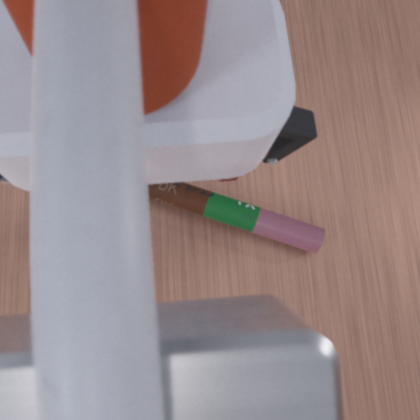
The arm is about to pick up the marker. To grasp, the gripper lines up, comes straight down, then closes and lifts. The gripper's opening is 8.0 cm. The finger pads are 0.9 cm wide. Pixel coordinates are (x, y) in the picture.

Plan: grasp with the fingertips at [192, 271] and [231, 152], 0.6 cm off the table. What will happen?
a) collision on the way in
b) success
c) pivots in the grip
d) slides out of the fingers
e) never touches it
b
